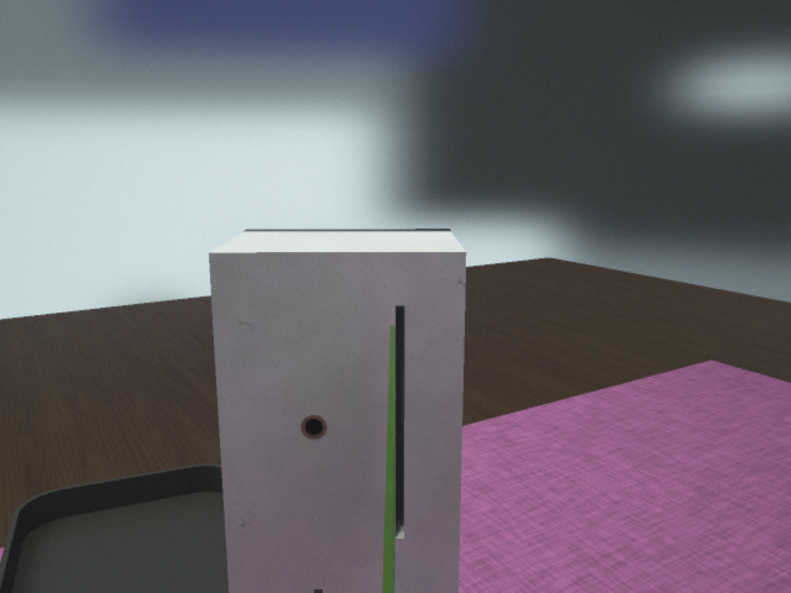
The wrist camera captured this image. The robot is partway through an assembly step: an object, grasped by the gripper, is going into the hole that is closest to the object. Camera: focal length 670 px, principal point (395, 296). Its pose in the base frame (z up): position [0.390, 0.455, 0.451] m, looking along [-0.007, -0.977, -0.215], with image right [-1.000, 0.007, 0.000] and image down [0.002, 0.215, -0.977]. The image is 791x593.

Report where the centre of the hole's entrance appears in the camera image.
(399, 426)

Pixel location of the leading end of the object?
(392, 447)

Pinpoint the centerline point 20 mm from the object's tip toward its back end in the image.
(392, 495)

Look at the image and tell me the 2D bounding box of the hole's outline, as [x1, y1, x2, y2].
[395, 307, 404, 537]

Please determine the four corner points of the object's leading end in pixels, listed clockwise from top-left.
(390, 331), (394, 331), (394, 554), (390, 554)

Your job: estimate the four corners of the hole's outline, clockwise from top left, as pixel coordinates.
(395, 307), (404, 307), (404, 537), (395, 537)

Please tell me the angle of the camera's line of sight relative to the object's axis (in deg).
26

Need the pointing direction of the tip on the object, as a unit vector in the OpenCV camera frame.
[0.00, -0.22, 0.97]

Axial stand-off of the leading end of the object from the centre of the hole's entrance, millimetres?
6.6 mm

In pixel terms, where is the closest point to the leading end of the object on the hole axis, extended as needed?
(400, 439)

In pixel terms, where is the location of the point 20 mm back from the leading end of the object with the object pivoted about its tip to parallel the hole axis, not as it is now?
(393, 495)

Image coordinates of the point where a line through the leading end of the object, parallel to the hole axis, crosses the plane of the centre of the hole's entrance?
(392, 434)

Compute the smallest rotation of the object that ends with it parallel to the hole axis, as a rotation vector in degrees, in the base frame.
[0, 0, 1]

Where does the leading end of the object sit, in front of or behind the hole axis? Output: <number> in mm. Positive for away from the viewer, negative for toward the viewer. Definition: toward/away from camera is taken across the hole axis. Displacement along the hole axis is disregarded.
+1.9

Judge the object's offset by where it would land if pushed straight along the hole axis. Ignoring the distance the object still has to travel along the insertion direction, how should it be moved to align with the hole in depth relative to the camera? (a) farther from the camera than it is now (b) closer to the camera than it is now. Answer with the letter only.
b

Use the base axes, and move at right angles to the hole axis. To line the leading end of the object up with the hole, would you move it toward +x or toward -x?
-x

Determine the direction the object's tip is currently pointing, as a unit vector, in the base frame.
[-0.01, -1.00, 0.01]

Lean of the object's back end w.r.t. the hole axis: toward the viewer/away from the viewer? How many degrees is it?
0°

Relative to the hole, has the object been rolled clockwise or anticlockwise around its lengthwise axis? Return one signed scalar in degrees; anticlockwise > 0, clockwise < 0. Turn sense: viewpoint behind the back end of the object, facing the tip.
0

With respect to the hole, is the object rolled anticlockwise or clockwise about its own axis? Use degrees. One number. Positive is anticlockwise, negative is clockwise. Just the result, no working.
0
